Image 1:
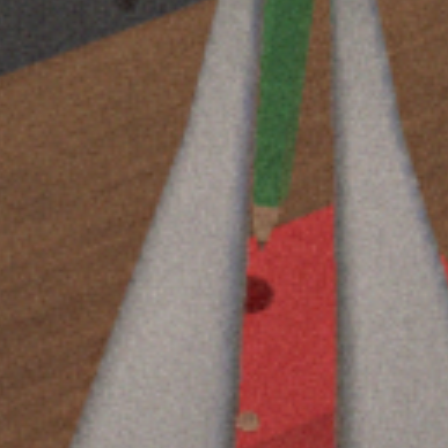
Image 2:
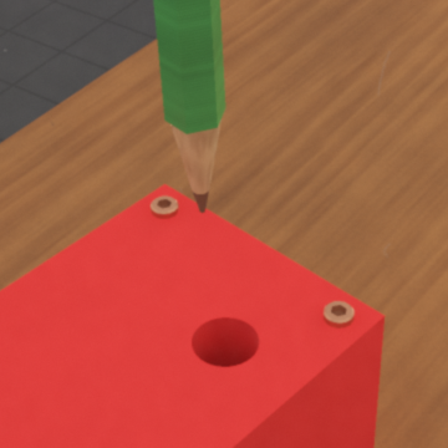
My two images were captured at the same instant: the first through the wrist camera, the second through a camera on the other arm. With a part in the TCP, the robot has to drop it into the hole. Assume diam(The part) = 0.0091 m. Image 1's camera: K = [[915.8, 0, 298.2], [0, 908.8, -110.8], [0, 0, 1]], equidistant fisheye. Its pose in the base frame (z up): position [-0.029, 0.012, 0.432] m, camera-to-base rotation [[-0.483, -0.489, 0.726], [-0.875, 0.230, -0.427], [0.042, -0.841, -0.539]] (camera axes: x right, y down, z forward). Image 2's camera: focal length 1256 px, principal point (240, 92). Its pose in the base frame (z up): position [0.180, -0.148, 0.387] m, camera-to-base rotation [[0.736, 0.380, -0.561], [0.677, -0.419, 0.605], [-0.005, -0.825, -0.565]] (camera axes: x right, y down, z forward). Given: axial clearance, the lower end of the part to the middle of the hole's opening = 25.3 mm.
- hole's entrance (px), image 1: (251, 294)
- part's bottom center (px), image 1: (260, 250)
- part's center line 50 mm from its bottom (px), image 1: (278, 84)
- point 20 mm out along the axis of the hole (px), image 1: (251, 249)
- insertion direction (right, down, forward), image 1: [-0.04, 0.84, 0.54]
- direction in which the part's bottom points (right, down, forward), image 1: [-0.09, 0.87, 0.48]
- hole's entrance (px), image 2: (225, 341)
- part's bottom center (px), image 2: (202, 211)
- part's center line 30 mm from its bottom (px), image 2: (191, 55)
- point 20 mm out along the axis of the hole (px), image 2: (223, 249)
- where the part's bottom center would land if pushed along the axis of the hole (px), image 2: (205, 329)
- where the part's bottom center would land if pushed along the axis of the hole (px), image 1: (259, 307)

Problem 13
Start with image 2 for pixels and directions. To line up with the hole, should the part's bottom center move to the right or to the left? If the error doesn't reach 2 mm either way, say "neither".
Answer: right

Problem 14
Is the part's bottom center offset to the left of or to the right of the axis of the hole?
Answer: left

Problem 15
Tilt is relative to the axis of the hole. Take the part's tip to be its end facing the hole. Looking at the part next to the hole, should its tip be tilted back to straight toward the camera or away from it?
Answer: Its tip should be tilted back toward the camera.

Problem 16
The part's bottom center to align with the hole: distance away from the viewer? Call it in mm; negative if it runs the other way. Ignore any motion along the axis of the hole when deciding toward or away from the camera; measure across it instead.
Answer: -3.0

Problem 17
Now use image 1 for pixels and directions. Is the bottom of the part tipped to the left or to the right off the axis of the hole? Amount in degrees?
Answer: left, 3°
